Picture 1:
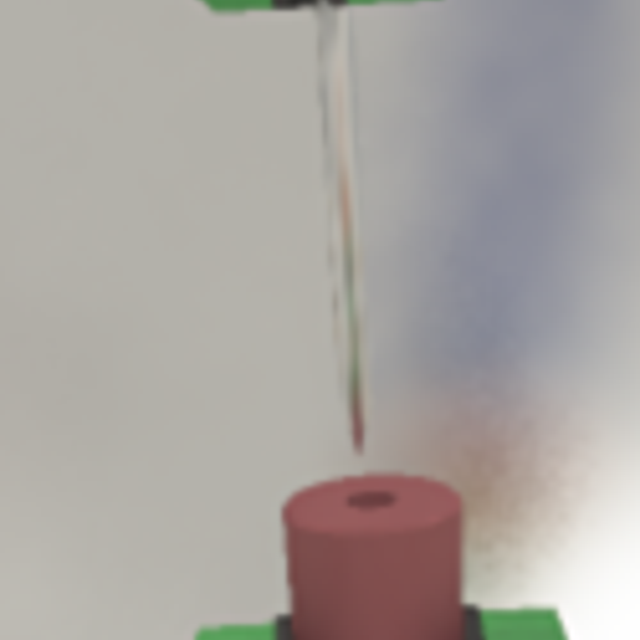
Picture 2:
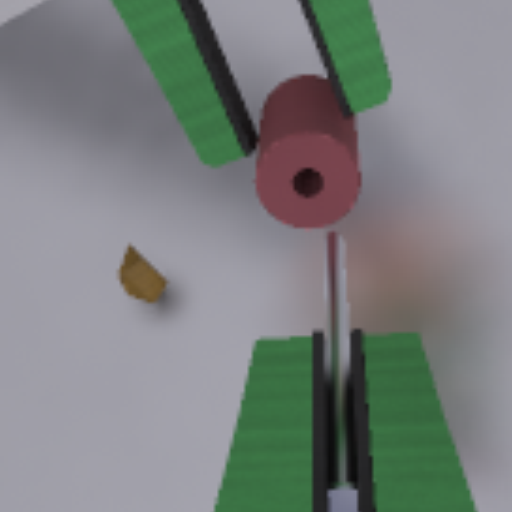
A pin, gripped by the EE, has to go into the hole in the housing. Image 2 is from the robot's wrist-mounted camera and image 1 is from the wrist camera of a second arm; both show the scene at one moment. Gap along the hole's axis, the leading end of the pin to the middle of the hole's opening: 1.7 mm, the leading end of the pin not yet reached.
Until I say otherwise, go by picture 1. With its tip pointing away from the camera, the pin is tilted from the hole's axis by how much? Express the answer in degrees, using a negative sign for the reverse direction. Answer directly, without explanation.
0.0
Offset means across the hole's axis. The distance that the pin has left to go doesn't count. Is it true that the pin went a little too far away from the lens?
Yes
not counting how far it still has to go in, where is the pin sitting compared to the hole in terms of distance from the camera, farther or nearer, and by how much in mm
farther, 8 mm
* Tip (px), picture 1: [358, 455]
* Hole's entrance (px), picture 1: [371, 499]
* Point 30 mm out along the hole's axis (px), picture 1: [351, 119]
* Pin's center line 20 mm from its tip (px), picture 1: [345, 221]
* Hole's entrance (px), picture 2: [308, 183]
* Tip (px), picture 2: [333, 229]
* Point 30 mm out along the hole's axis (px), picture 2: [307, 289]
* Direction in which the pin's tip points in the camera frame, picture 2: [-0.02, -0.59, 0.81]
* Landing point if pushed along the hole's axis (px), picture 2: [333, 224]
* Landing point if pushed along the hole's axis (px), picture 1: [359, 473]
